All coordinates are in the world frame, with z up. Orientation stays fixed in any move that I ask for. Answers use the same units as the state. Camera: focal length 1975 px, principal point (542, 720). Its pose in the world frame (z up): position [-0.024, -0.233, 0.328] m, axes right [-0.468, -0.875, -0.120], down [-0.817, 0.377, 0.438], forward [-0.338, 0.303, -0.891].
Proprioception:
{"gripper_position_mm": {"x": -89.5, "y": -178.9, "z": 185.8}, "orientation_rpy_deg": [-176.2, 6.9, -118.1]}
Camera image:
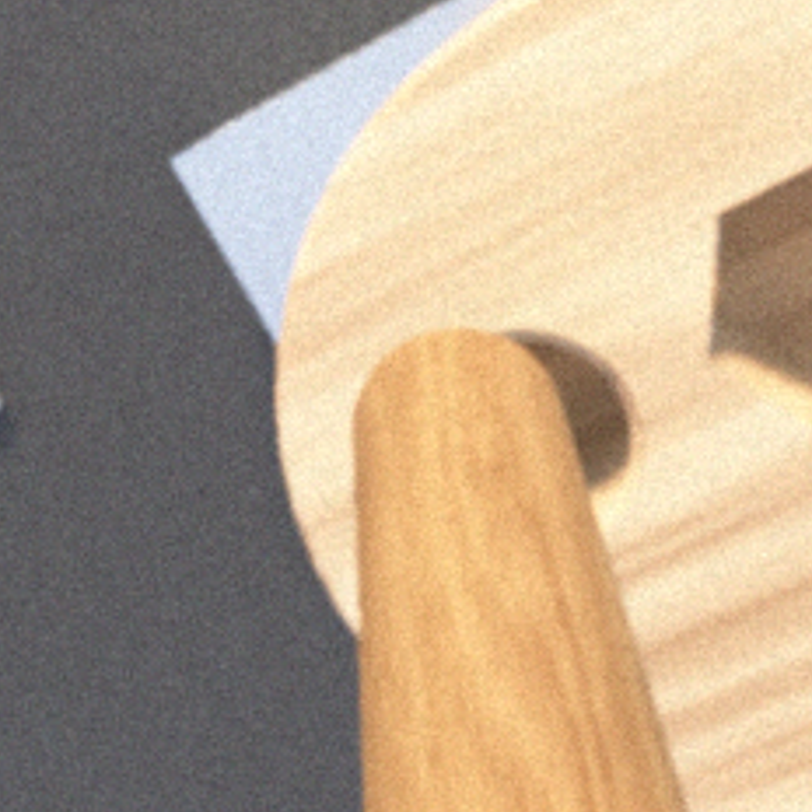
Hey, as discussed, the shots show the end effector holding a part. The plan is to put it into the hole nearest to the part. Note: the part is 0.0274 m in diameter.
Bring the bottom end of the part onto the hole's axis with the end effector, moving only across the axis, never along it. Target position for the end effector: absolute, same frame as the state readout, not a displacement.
{"x": -97.7, "y": -183.2, "z": 185.8}
